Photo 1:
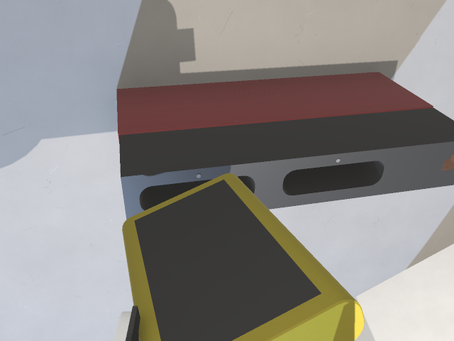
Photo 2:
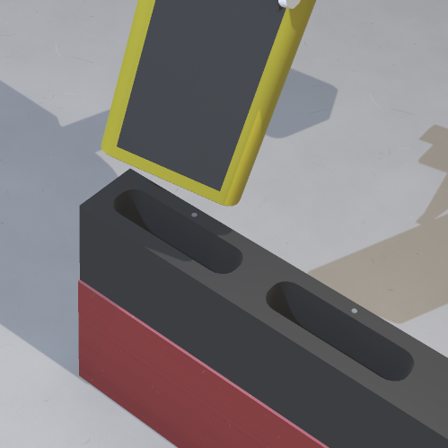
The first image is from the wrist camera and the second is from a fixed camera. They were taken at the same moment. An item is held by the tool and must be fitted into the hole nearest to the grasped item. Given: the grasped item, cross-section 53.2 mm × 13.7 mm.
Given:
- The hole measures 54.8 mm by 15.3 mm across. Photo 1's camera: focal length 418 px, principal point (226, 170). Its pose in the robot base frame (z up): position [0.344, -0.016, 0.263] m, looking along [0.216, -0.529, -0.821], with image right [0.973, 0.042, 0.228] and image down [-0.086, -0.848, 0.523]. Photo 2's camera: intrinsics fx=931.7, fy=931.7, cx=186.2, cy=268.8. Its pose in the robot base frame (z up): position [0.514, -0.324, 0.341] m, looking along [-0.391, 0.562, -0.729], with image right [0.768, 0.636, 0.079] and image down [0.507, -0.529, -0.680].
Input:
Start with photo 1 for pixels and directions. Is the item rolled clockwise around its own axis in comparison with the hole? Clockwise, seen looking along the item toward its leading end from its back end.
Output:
No

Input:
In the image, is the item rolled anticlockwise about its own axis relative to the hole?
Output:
Yes

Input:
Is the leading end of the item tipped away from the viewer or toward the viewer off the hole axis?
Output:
Away

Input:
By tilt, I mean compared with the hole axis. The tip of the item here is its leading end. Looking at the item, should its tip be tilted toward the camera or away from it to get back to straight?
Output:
toward

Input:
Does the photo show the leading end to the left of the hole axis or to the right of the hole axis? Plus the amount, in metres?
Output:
0.0082 m left

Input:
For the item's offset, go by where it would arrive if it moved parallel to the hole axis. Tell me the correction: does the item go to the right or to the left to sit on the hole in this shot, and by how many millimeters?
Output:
To the right, 8.2 millimeters

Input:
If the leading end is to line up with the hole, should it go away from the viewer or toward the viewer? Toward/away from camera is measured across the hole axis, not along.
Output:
Away

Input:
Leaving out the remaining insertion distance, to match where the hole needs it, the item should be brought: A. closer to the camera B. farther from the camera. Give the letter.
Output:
B

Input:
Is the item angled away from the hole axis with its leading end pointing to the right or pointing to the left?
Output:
Left

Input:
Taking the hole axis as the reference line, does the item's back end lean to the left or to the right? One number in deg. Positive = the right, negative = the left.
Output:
6
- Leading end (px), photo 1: (183, 208)
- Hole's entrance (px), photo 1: (198, 194)
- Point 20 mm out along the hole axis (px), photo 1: (207, 220)
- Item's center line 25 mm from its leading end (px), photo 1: (197, 235)
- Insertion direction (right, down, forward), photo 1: [-0.23, -0.52, 0.82]
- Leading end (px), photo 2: (170, 171)
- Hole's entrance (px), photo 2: (176, 230)
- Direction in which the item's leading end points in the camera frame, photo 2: [-0.27, 0.75, 0.61]
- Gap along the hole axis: 0.0179 m
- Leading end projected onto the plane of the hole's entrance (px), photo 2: (167, 208)
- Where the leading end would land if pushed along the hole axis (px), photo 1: (178, 185)

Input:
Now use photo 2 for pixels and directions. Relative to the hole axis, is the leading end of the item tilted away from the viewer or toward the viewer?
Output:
Toward

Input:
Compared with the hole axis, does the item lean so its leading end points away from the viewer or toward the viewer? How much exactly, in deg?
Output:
8 degrees toward
